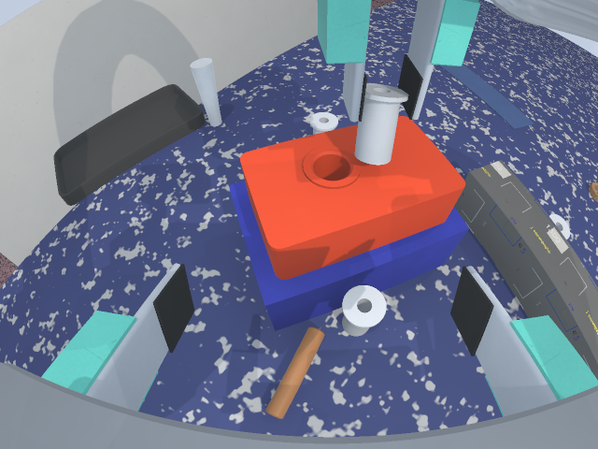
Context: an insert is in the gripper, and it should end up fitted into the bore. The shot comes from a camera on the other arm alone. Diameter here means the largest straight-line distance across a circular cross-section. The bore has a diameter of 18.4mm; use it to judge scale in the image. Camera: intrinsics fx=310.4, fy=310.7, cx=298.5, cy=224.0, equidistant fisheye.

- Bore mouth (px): [331, 165]
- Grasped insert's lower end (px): [372, 156]
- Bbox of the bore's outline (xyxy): [313, 152, 350, 179]
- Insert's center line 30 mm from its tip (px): [381, 96]
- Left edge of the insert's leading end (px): [354, 153]
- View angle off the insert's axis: 64.7°
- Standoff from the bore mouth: 6.5 mm
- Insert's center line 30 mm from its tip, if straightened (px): [382, 104]
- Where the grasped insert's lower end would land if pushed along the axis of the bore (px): [370, 165]
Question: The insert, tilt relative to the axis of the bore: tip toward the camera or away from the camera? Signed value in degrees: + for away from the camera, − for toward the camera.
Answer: -16.9
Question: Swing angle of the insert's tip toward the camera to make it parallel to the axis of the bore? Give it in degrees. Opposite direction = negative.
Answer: -16.9
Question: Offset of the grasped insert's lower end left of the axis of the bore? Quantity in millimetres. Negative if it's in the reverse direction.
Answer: -19.0
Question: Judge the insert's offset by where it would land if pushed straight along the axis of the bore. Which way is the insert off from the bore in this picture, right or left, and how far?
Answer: Right, 19.0 mm
